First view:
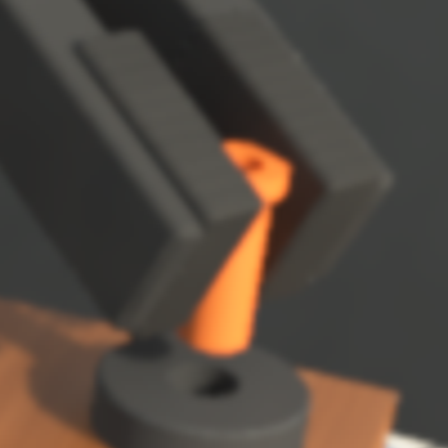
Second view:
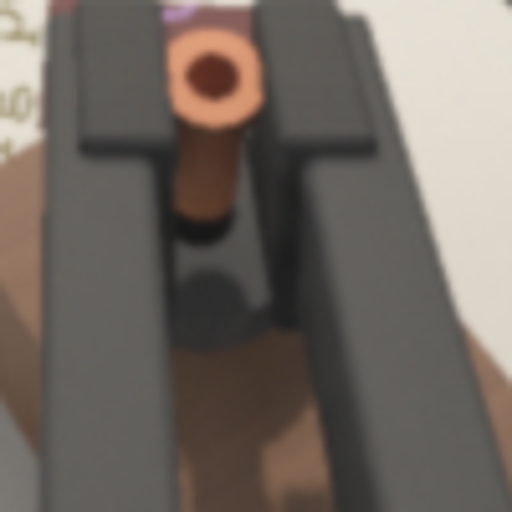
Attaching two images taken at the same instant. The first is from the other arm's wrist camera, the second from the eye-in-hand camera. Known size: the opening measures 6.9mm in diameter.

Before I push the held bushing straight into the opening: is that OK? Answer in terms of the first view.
Yes. It's lined up and straight, so slide it straight in.
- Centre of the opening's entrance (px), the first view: (204, 380)
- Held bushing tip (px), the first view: (212, 335)
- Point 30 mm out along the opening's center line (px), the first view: (252, 79)
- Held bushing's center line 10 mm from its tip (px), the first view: (227, 237)
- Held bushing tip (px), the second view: (201, 184)
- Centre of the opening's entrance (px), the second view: (199, 212)
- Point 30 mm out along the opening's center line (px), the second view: (218, 23)
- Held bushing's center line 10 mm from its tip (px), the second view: (207, 124)
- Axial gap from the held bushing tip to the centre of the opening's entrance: 5 mm
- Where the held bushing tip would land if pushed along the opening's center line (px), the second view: (199, 210)
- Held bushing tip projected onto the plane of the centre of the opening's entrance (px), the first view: (205, 380)
